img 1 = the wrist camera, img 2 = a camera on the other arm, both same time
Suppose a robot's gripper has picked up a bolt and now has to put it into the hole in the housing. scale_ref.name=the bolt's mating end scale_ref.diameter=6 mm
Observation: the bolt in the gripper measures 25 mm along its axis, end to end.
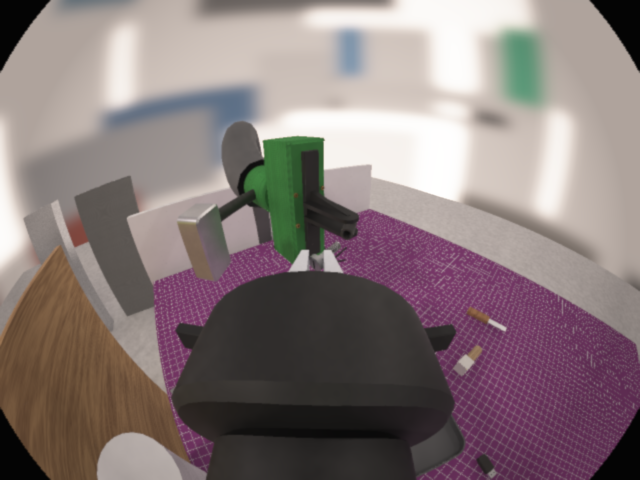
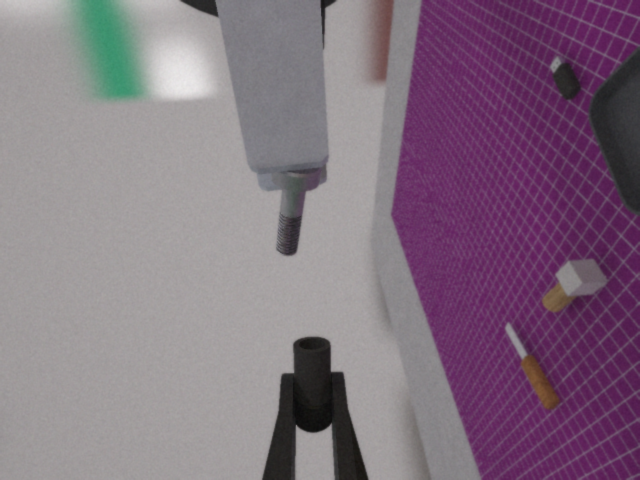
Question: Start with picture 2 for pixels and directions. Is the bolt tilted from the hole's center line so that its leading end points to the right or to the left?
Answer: left
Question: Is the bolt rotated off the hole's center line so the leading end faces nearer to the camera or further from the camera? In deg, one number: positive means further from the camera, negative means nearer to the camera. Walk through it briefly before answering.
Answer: If it were straight, the bolt would be seen about 80° from end-on
It's seen about 53° from end-on
Its rear end leans 80 - 53 = 27° nearer to the camera, so its leading end points further from the camera
Final answer: 27
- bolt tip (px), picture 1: x=338, y=245
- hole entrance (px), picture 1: x=346, y=234
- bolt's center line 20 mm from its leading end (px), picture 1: x=318, y=260
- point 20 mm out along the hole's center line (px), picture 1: x=341, y=247
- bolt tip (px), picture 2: x=286, y=250
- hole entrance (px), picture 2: x=311, y=343
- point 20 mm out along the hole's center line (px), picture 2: x=310, y=274
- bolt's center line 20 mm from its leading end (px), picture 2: x=295, y=182
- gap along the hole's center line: 27.1 mm
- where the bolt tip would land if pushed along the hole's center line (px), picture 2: x=289, y=346
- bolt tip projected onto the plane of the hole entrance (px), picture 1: x=345, y=227
